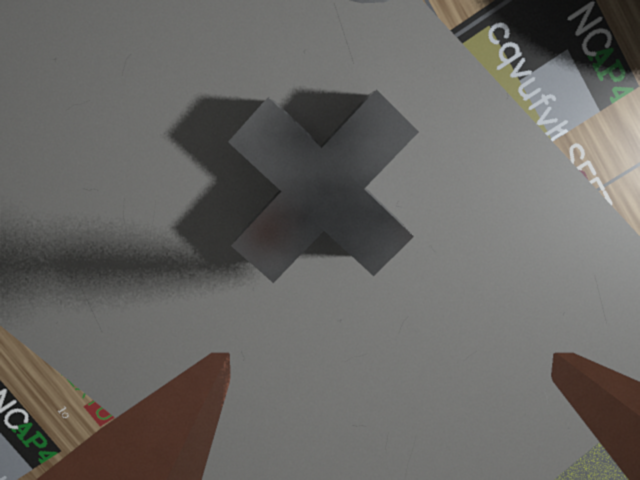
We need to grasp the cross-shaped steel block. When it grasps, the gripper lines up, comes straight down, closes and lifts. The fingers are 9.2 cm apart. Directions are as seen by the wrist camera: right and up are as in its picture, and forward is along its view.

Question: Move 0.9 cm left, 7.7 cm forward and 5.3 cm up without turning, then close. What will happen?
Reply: It's held firmly, and lifts cleanly.
